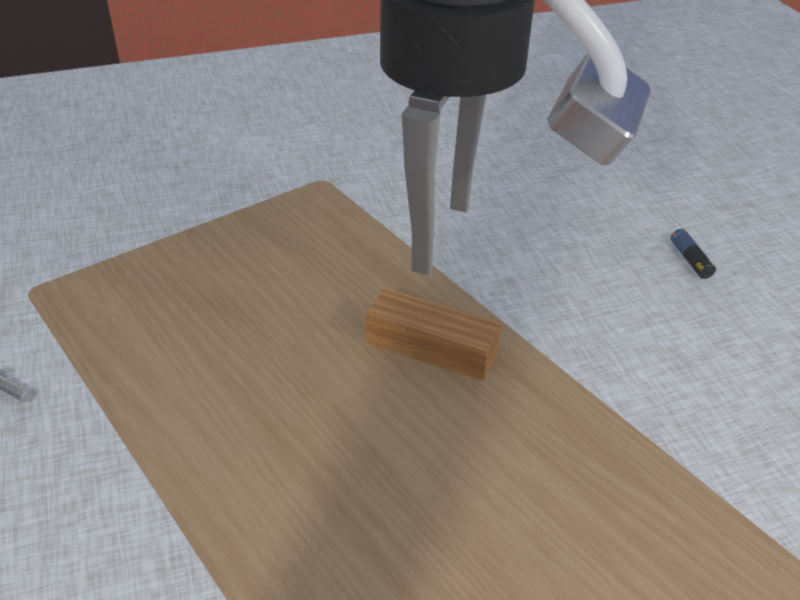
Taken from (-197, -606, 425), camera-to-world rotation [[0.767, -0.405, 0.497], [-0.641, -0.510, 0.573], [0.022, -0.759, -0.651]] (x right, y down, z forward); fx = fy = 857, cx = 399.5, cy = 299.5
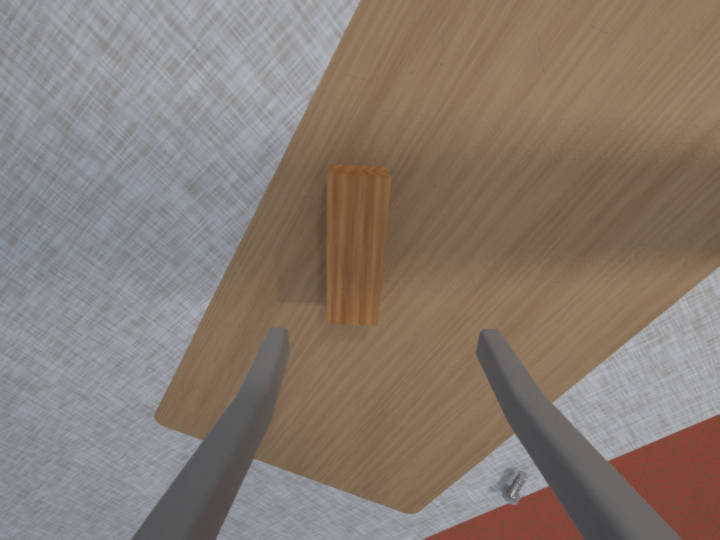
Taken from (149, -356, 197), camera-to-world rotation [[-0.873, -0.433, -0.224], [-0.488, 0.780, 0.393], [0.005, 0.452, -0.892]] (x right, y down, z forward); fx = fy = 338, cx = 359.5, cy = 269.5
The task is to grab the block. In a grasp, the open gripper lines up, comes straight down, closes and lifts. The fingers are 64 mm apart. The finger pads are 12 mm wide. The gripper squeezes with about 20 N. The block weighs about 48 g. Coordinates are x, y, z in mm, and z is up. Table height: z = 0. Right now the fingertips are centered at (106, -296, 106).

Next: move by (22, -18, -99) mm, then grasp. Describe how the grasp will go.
It's held firmly, and lifts cleanly.

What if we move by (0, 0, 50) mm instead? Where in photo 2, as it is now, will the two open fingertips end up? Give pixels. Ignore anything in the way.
(245, 495) and (552, 496)

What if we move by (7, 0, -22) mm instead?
(283, 299) and (446, 301)

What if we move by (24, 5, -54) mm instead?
(259, 255) and (395, 256)

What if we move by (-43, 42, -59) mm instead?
(346, 355) and (458, 356)
